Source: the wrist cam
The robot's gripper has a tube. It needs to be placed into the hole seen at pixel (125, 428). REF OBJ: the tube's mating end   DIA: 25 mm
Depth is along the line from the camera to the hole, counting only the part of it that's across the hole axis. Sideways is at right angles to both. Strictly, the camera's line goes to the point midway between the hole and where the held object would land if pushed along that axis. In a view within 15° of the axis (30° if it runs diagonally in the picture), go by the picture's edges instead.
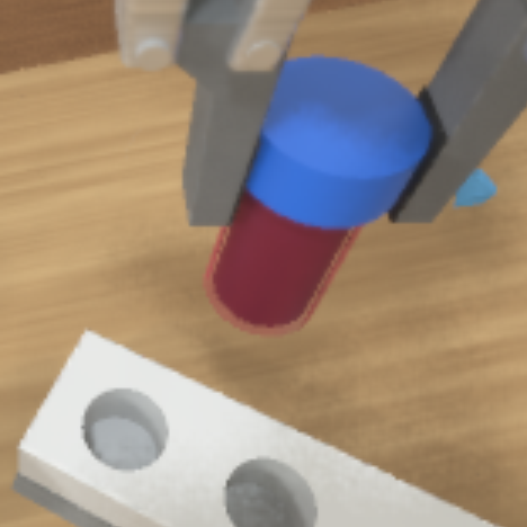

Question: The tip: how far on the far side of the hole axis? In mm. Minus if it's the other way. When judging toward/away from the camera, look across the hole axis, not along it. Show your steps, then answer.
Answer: Tip at [258, 290], hole at [125, 428]
Gap along the axis ≈ 78.9 mm
Pushed straight in, it lands at [197, 424]
Its miss has a component of 31.0 px to the far side
Scale that way ≈ 3.0 px/mm
Offset = 31.0 / 3.0 = 10.3 mm
So: +10.3
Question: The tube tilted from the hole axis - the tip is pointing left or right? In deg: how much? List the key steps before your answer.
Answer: Tip at [258, 290]
50 mm back along its center line: [330, 131]
If it were straight, that would be at [328, 140]
The difference has a component of 0.1 px right
At about 6.0 px/mm, that's 0.1 / 6.0 = 0.0 mm
Its back end leans asin(0.0 / 50) = 0° that way
So: 0°
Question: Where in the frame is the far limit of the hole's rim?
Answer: [139, 391]
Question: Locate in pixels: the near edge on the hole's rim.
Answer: [109, 467]
